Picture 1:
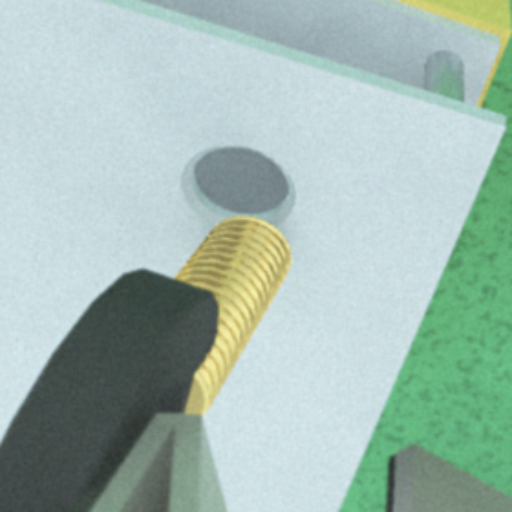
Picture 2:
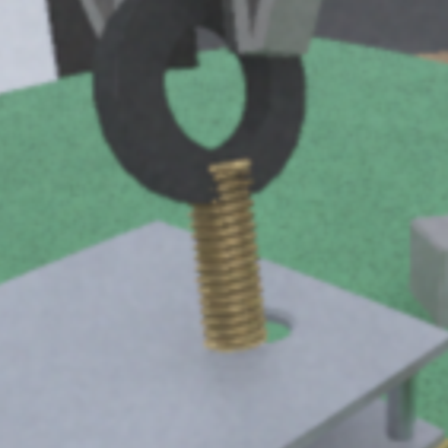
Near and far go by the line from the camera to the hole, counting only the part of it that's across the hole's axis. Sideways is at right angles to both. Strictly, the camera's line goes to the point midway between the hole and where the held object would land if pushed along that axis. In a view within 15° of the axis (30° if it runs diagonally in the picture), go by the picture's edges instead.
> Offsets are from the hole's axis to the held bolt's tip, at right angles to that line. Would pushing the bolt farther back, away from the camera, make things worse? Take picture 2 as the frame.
No
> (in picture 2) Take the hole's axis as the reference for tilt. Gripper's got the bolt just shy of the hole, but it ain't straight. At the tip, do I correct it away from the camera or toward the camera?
Away
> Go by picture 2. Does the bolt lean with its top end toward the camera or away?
away
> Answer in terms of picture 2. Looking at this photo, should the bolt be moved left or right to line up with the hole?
It should be moved right.
